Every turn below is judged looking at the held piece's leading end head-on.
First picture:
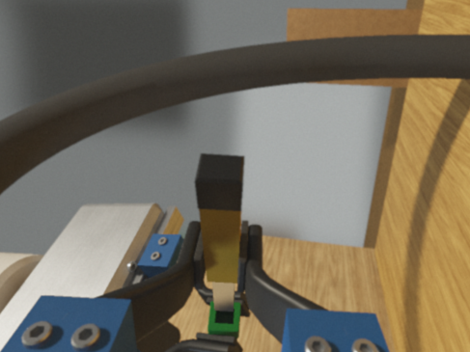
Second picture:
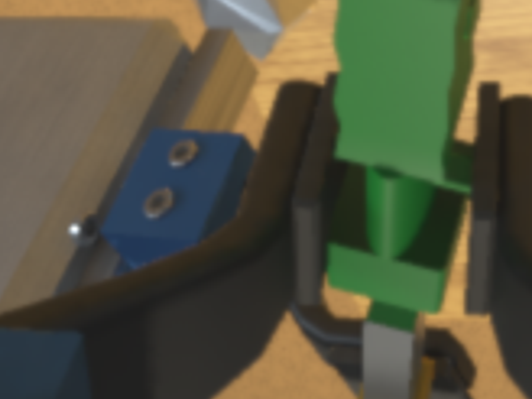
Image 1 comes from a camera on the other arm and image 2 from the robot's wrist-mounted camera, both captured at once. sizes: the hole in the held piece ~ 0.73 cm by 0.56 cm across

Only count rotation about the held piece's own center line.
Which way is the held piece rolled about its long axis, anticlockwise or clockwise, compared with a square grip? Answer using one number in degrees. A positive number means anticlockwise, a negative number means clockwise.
10

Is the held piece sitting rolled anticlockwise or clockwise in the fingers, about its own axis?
anticlockwise

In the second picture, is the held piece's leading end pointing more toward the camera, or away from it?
away
